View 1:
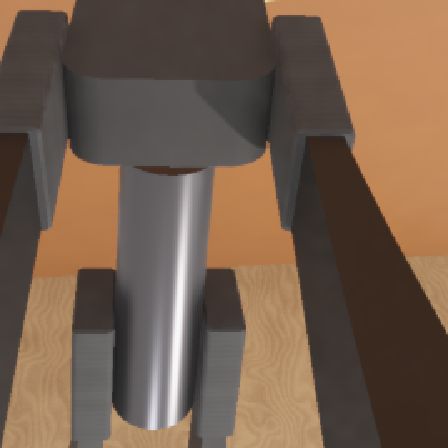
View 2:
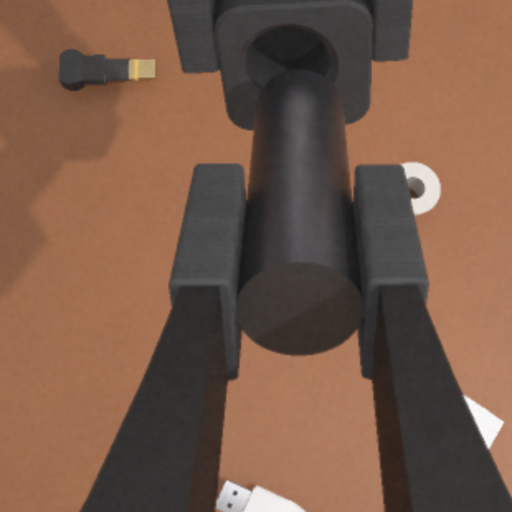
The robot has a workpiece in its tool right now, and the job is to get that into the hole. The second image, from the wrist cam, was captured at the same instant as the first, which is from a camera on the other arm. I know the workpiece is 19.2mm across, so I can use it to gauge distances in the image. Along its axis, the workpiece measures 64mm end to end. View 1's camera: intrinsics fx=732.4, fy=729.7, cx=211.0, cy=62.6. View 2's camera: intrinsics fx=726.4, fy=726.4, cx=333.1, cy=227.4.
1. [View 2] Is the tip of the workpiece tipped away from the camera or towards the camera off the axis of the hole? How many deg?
11.5° away
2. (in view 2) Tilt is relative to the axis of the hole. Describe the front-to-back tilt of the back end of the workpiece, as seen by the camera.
Leaning toward the camera
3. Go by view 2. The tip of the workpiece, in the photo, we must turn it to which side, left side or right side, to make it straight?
left
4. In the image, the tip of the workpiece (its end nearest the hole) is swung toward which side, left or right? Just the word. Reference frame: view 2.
right
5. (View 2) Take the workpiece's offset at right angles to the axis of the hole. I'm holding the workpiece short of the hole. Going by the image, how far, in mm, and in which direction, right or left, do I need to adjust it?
1.9 mm, left
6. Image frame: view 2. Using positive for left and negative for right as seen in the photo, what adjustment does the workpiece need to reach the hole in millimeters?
+1.9 mm
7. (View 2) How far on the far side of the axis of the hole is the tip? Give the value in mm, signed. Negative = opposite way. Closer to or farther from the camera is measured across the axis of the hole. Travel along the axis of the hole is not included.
2.7
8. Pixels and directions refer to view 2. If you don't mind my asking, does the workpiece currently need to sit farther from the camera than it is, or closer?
closer
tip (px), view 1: (168, 150)
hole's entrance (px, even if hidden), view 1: (158, 112)
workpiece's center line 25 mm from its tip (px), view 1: (161, 254)
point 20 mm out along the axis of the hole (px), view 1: (158, 190)
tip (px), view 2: (299, 109)
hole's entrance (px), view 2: (287, 68)
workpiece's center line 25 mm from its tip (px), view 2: (299, 170)
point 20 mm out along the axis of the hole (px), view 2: (291, 125)
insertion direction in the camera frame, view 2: [-0.08, -0.74, 0.66]
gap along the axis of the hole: 11.7 mm
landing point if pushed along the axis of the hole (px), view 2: (296, 77)
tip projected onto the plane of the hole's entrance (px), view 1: (169, 103)
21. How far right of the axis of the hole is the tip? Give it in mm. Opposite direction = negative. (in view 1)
2.0
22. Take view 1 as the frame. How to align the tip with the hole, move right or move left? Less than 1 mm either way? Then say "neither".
left
